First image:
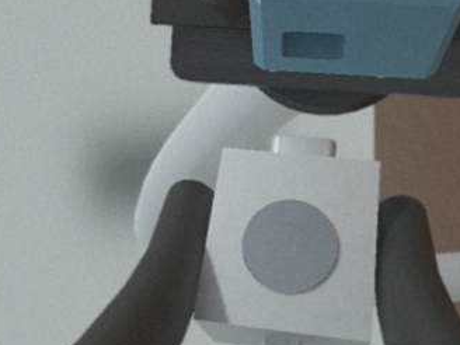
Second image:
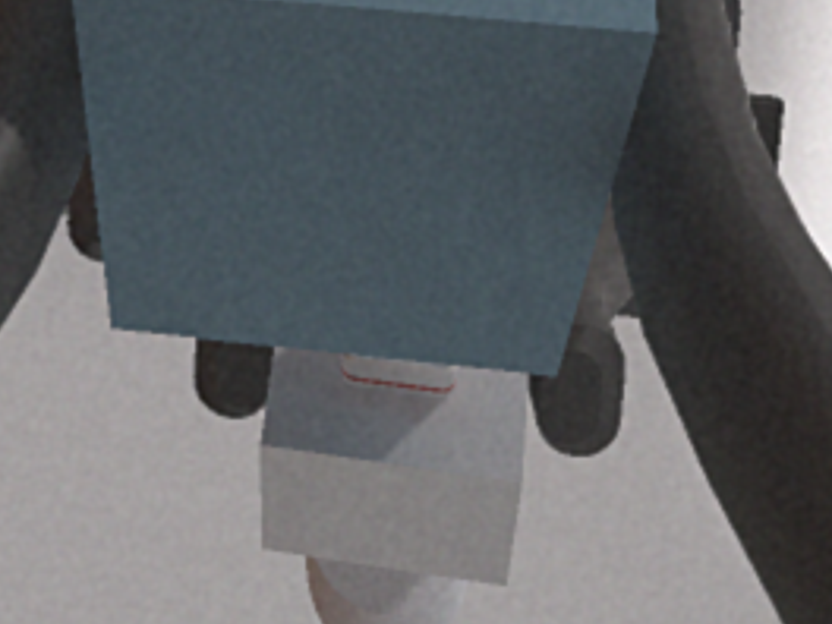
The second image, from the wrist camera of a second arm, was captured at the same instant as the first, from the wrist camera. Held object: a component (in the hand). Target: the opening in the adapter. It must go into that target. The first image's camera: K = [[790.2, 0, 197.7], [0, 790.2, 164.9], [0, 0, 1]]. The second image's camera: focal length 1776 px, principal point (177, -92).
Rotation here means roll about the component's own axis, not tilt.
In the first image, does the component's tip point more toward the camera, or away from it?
away

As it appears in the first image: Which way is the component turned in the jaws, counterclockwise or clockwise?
counterclockwise
